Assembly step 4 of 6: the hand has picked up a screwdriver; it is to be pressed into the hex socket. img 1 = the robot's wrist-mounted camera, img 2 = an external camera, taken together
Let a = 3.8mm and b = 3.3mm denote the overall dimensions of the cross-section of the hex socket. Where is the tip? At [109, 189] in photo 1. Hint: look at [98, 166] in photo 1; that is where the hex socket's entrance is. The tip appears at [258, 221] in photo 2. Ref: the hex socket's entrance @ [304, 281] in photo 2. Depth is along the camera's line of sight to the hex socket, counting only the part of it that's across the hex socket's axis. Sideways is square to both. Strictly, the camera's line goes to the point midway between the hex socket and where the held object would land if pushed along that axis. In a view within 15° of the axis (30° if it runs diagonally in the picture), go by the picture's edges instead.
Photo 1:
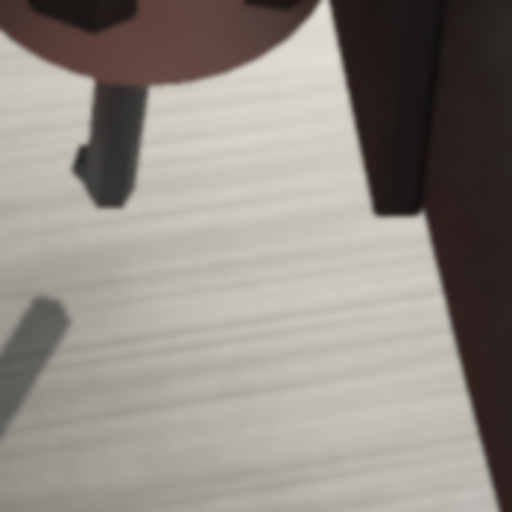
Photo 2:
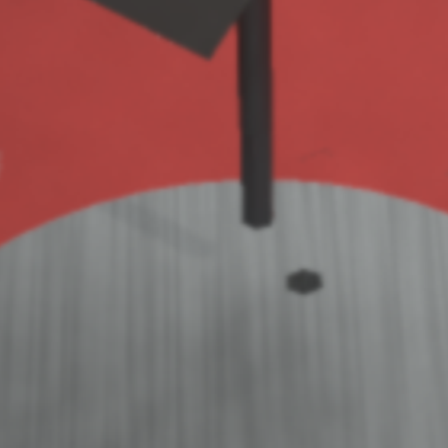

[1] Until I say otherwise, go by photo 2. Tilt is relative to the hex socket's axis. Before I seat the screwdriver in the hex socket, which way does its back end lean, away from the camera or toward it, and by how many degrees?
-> Away from the camera, by 6.3 degrees.
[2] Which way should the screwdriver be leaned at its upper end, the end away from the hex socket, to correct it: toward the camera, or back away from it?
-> Toward the camera
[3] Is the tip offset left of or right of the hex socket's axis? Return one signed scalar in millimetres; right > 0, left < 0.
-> -3.9
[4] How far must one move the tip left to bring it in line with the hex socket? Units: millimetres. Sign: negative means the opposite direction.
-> -3.9
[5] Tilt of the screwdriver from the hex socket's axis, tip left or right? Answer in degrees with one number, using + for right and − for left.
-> -1.3
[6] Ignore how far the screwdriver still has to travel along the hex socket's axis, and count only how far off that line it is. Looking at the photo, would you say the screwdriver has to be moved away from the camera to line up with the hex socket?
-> No
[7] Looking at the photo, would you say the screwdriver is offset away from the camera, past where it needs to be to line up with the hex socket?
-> Yes
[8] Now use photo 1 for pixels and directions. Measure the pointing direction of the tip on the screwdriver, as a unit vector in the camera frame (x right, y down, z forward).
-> [0.00, 0.49, 0.87]
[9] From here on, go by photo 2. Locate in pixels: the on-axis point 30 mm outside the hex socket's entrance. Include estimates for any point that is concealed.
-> [293, 15]
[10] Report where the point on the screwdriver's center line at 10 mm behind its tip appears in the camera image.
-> [256, 127]
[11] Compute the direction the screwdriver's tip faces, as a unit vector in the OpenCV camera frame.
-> [-0.03, 0.83, 0.55]
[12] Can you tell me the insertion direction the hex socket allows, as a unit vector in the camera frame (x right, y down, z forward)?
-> [-0.01, 0.77, 0.64]
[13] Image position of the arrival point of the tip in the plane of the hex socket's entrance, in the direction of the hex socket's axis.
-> [260, 275]
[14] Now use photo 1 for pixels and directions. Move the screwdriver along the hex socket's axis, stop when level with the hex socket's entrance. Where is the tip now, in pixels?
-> [93, 226]
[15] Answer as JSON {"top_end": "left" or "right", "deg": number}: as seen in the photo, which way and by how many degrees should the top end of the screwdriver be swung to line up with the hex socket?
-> {"top_end": "right", "deg": 6.0}
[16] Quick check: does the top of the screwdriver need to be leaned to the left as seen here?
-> No.
